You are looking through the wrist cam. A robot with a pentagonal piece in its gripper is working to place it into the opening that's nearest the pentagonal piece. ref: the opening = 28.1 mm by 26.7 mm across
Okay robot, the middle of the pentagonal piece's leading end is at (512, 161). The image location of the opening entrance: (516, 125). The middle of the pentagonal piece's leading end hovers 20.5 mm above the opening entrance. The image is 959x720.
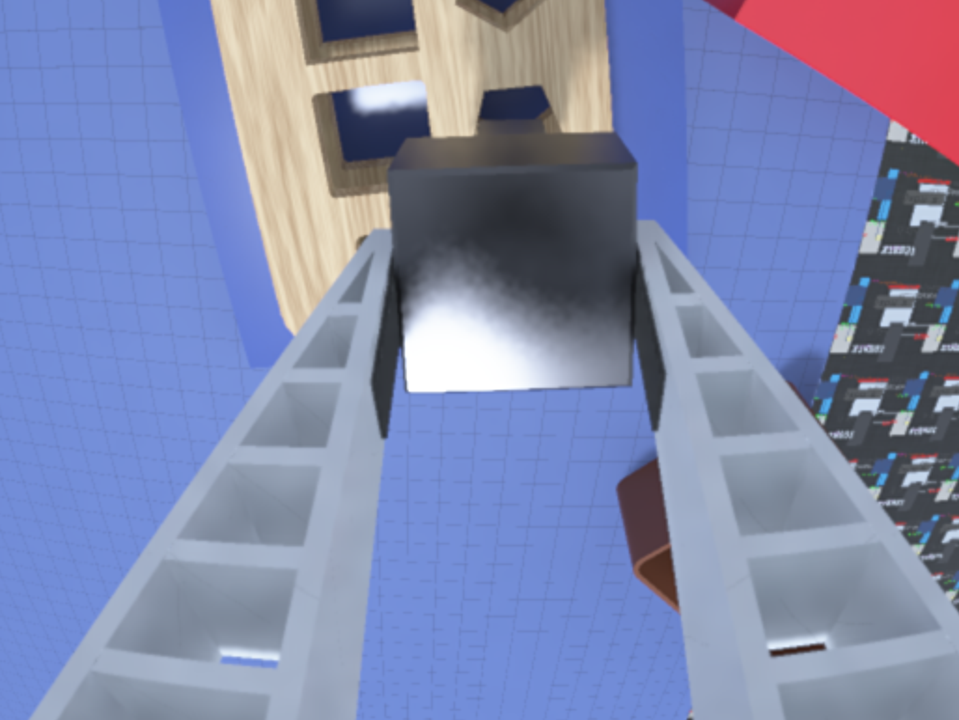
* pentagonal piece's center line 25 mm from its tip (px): (512, 182)
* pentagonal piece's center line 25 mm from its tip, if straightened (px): (517, 196)
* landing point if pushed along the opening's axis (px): (508, 137)
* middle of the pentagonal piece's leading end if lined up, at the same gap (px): (520, 148)
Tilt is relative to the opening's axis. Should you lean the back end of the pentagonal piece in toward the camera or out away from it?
away
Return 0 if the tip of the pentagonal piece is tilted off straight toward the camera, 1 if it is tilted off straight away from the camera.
1
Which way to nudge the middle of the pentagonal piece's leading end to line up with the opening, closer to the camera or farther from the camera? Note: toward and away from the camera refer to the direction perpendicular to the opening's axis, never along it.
closer
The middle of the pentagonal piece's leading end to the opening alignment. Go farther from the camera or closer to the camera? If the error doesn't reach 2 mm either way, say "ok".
closer
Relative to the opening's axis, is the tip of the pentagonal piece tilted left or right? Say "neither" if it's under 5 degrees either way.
neither
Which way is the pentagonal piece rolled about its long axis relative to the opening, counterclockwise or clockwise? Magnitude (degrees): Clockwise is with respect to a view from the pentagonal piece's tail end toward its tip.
4 degrees clockwise
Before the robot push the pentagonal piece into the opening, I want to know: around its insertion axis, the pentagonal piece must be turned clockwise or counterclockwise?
Counterclockwise
